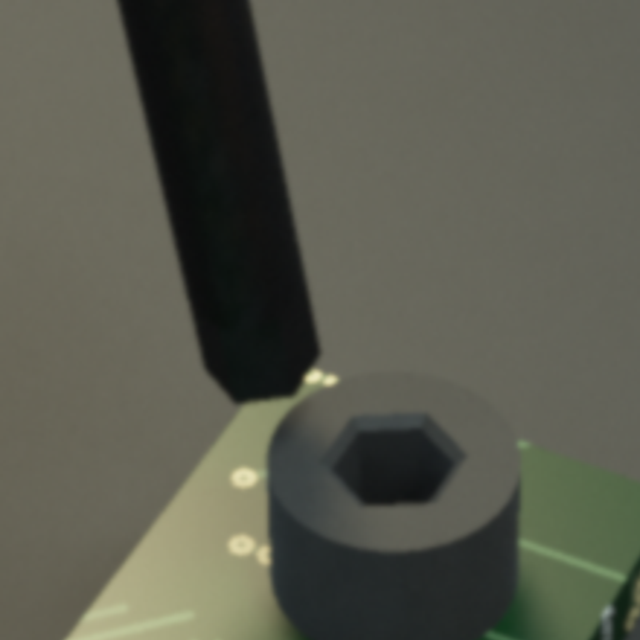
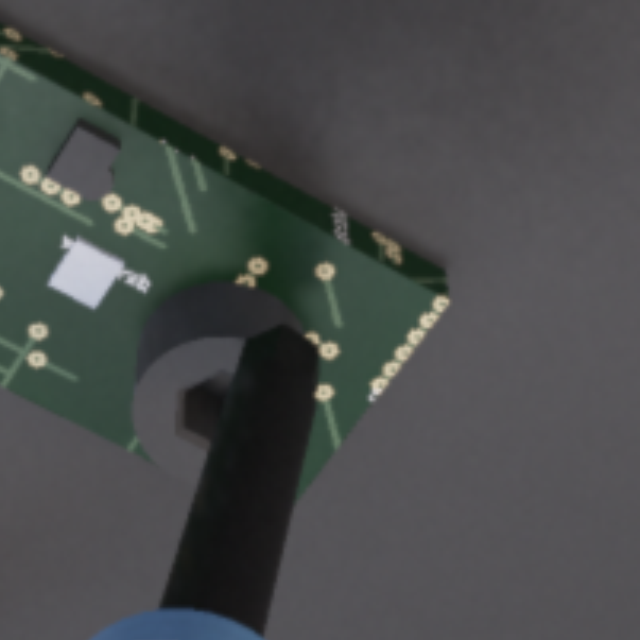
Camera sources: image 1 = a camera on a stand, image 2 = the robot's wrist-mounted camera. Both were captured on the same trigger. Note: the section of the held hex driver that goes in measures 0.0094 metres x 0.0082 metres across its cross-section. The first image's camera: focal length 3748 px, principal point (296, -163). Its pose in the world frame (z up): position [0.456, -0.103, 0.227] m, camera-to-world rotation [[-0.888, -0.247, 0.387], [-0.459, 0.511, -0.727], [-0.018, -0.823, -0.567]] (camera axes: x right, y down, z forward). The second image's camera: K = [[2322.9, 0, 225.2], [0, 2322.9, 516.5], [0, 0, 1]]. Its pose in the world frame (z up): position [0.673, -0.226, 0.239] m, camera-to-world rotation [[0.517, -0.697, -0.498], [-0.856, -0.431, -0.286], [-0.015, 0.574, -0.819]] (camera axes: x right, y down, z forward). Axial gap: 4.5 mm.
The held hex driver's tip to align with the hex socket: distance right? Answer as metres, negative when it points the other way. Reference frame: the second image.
-0.0066
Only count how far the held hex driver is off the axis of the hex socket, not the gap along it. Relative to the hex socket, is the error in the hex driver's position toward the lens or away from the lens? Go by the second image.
Toward the lens
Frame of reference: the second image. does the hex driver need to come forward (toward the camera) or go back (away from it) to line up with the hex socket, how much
back, 9.7 mm
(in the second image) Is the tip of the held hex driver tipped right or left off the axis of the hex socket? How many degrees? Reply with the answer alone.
Right, 6.7°
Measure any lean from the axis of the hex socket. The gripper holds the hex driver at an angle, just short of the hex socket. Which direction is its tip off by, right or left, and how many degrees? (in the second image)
Right, 6.7 degrees
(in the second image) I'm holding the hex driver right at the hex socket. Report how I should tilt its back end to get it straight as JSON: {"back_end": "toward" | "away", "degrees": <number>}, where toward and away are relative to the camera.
{"back_end": "away", "degrees": 7.2}
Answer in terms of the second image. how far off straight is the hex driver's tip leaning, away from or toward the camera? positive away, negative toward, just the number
+7.2°
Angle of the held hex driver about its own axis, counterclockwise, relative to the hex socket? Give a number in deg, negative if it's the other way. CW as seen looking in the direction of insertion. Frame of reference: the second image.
0.0
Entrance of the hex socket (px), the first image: (393, 458)
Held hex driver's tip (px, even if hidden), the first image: (263, 366)
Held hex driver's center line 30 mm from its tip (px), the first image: (206, 103)
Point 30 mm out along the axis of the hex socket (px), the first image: (392, 163)
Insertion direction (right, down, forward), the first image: [0.02, 0.82, 0.57]
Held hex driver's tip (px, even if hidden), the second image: (282, 361)
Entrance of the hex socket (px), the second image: (221, 414)
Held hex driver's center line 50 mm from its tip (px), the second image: (220, 587)
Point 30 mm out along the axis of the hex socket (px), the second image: (216, 573)
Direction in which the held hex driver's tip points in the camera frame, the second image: [0.13, -0.46, 0.88]
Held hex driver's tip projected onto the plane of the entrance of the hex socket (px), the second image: (282, 339)
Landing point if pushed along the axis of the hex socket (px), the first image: (265, 407)
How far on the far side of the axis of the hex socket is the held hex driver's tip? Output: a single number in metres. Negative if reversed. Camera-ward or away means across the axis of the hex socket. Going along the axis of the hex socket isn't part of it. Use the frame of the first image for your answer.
0.0060
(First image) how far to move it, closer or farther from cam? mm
closer, 6.0 mm
